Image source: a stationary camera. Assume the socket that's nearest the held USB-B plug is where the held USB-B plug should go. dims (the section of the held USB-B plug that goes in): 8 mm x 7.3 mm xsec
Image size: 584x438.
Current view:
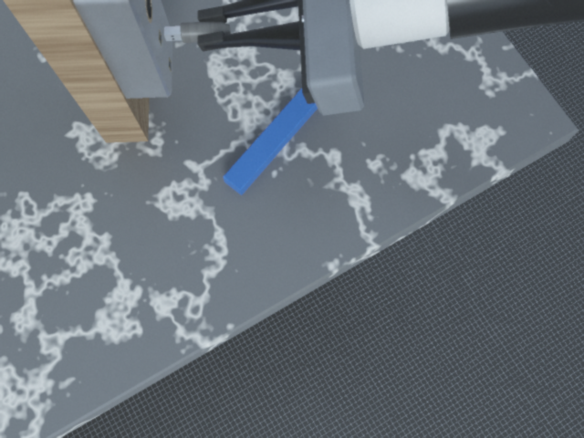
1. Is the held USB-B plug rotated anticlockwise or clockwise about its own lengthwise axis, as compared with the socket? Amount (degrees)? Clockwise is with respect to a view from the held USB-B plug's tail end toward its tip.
Can't tell exactly from this view: probably between 6 degrees clockwise and 34 degrees anticlockwise. I'd look again from closer, or from another side.

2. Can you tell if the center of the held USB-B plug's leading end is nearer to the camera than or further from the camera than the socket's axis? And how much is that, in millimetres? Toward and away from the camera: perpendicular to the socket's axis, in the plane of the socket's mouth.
Unclear from this view: probably between 5.0 mm nearer and 11.0 mm further. A closer look or another angle would help.
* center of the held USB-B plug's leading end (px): x=164, y=33
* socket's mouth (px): x=160, y=37
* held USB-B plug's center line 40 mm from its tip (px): x=221, y=31
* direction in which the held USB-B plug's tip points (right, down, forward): [-1.00, 0.04, -0.01]
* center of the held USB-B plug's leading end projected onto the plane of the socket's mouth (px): x=160, y=33
